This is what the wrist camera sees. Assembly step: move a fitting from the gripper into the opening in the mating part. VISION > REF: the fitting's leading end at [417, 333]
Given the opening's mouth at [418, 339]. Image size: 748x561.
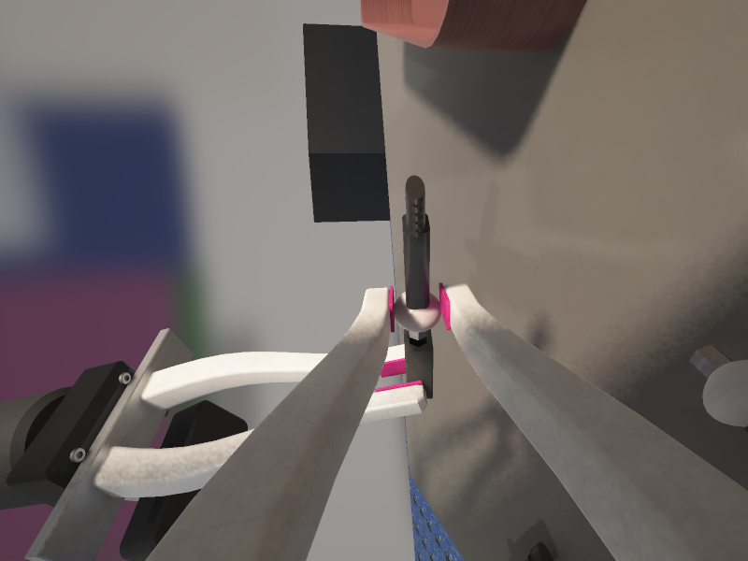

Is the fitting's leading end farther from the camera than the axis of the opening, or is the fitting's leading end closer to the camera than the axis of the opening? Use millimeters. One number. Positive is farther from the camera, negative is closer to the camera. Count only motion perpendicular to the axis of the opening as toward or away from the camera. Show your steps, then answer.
Leading end at [417, 333], opening at [418, 339]
Gap along the axis ≈ 5.0 mm
Pushed straight in, it lands at [417, 344]
Its miss has a component of 4.7 px closer to the camera
Scale that way ≈ 2.38 px/mm
Offset = 4.7 / 2.38 = 2.0 mm
=> -2.0
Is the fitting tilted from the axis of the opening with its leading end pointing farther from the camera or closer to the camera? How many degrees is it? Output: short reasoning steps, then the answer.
If it were straight, the fitting would be seen about 43° from end-on
It's seen about 42° from end-on
Its back end leans 43 - 42 = 1° closer to the camera, so its leading end points farther from the camera
=> 1° farther
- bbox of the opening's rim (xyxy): [409, 332, 427, 346]
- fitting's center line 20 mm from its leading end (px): [416, 284]
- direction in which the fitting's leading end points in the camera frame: [0.08, 0.77, 0.64]
